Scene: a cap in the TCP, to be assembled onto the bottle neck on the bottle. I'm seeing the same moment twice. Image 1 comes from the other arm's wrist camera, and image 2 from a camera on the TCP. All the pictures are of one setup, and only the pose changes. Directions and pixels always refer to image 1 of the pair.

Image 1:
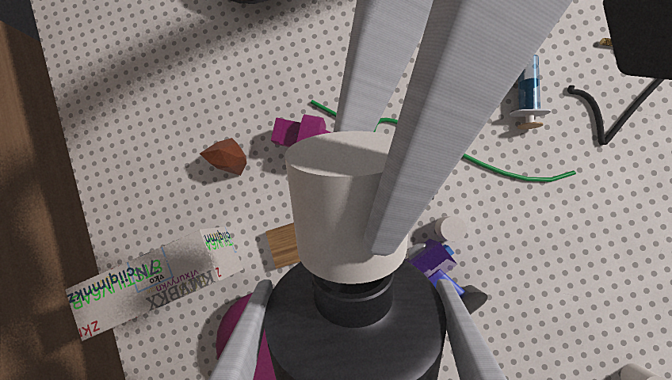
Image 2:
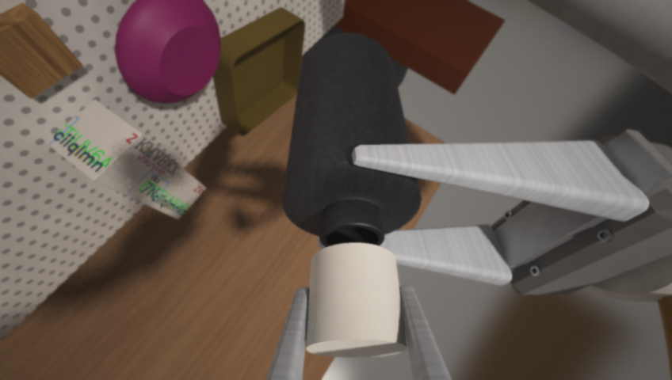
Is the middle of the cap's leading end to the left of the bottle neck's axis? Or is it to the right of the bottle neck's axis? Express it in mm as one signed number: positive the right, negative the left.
0.0
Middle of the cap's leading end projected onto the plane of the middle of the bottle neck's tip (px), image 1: (352, 267)

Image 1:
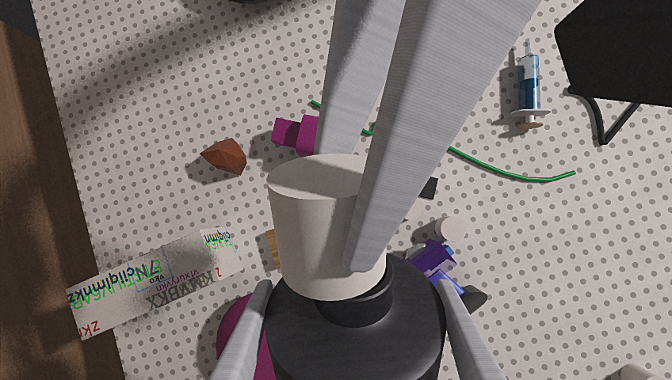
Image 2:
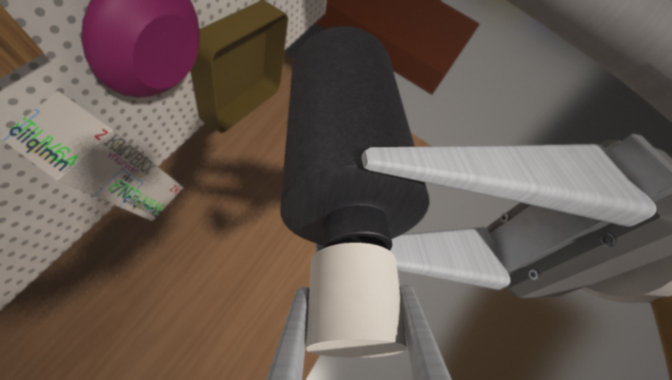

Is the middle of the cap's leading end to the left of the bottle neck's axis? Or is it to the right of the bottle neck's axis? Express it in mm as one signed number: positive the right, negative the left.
-5.0
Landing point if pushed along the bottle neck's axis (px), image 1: (333, 267)

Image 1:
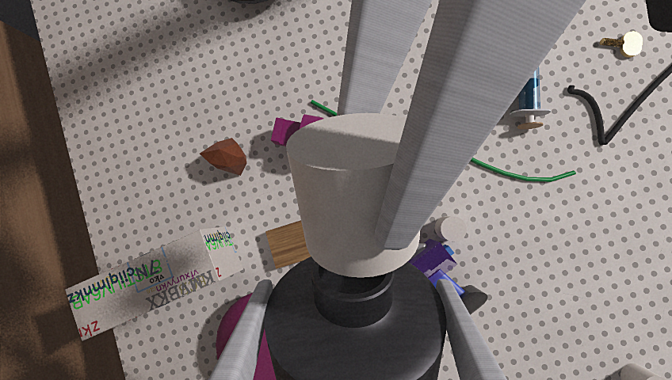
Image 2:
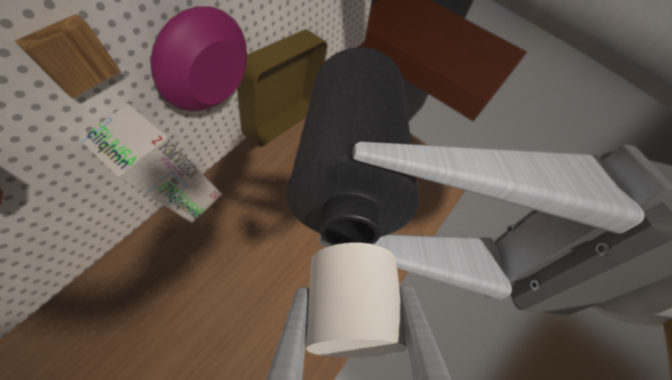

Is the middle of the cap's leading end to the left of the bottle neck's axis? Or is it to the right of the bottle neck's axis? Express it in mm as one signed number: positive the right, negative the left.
2.6
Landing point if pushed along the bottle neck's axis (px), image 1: (361, 270)
